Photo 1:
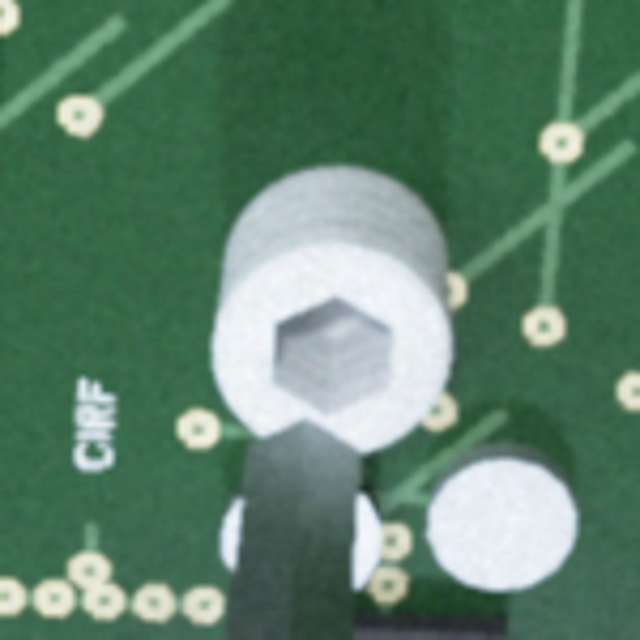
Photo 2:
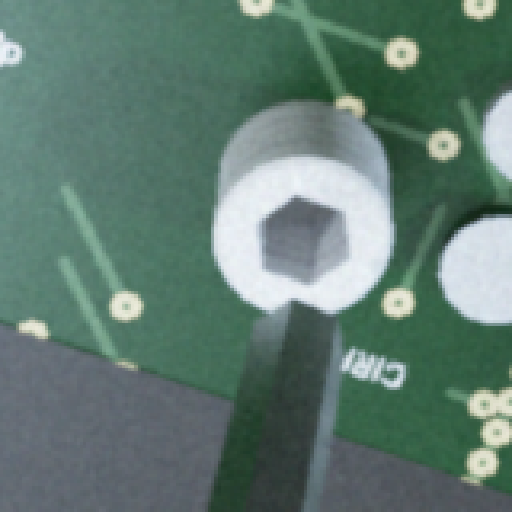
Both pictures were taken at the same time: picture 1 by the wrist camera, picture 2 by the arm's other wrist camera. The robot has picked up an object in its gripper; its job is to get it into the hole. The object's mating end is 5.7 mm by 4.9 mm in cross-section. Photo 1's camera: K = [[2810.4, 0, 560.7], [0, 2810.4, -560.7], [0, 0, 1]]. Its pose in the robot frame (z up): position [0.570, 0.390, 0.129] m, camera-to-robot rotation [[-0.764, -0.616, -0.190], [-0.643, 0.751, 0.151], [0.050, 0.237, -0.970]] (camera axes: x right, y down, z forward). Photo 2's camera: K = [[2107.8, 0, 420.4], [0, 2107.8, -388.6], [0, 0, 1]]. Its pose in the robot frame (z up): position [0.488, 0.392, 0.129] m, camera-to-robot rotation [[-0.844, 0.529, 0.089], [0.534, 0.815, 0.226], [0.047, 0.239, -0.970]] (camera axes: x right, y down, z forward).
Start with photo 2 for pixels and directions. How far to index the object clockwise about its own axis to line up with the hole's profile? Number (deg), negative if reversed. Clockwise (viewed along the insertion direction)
0
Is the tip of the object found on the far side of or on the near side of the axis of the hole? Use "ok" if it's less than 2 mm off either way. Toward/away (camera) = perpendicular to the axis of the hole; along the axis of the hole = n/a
ok
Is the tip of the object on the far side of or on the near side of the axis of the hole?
far side
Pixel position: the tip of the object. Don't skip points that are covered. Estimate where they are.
[300, 338]
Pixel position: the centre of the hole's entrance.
[303, 240]
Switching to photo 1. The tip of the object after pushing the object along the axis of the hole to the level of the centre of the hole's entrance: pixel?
[309, 360]
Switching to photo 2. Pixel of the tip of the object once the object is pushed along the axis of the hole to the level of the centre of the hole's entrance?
[301, 256]
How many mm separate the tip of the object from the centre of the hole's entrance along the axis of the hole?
9 mm
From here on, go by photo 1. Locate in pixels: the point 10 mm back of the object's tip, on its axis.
[292, 595]
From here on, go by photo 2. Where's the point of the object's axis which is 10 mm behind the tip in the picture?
[279, 438]
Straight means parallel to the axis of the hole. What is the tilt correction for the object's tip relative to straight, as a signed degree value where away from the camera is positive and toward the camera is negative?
-2°
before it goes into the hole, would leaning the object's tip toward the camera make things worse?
no
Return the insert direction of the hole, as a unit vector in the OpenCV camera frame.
[-0.05, -0.24, 0.97]
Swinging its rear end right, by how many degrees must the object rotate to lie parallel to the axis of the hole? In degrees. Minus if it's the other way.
6
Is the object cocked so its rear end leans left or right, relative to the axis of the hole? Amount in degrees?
left, 6 degrees
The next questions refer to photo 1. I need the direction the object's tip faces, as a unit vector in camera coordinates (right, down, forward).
[-0.05, -0.13, 0.99]
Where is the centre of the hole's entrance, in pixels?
[332, 356]
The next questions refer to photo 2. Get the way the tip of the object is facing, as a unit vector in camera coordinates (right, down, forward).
[0.06, -0.20, 0.98]
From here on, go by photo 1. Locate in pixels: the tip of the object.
[302, 473]
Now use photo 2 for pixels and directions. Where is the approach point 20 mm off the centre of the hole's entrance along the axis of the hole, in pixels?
[300, 440]
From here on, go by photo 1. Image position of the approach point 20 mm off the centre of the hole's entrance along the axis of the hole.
[317, 632]
